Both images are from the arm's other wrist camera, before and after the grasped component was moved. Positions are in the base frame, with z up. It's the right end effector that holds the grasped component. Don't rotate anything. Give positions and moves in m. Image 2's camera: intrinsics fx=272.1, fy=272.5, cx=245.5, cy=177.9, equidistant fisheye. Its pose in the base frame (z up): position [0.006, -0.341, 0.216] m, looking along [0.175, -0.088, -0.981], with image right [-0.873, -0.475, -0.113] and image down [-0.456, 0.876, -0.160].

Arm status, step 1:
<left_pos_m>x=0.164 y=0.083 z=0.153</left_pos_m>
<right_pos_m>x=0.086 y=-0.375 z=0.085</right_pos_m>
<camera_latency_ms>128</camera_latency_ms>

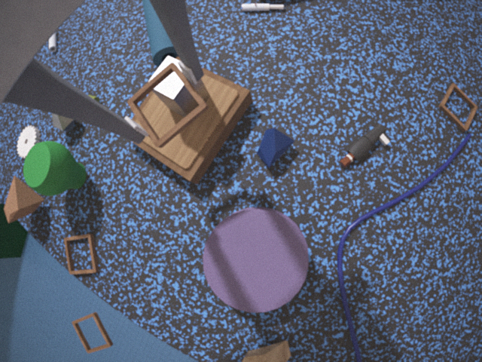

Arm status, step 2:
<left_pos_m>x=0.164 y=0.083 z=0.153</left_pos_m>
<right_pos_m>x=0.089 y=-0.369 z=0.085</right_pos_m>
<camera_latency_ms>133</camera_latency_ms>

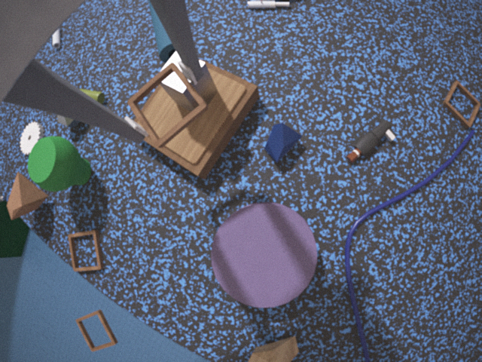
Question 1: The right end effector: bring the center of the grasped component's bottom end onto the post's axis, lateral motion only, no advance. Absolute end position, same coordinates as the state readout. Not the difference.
x=0.105 y=-0.397 z=0.085
